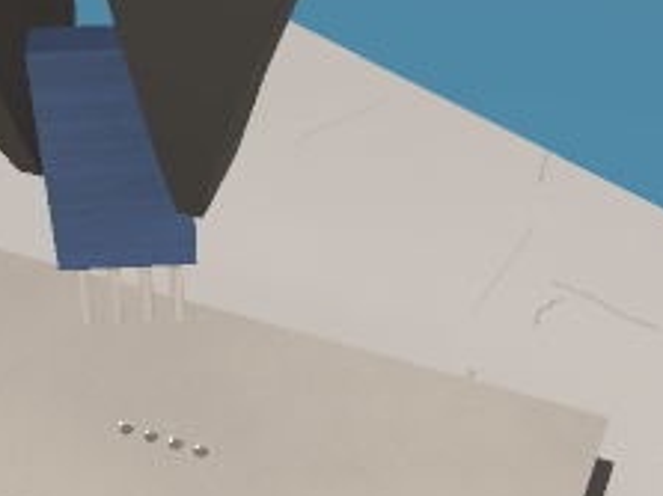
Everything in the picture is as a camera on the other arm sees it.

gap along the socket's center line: 20.4 mm
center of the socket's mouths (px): (163, 439)
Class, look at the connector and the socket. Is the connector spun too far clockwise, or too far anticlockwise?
anticlockwise
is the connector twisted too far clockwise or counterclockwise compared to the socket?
counterclockwise
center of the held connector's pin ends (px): (133, 317)
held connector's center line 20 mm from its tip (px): (119, 172)
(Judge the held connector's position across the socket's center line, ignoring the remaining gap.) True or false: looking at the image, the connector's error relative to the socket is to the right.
False
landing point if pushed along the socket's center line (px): (144, 434)
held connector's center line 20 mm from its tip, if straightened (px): (119, 172)
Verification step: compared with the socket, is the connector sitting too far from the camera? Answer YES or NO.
YES
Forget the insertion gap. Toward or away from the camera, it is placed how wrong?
Too far away from the camera
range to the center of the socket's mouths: 16.8 cm
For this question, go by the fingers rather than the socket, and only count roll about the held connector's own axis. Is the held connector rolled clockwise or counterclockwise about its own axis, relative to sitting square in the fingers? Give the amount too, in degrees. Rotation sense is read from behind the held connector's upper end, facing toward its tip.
25.2 degrees counterclockwise
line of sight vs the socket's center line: 40.9 degrees
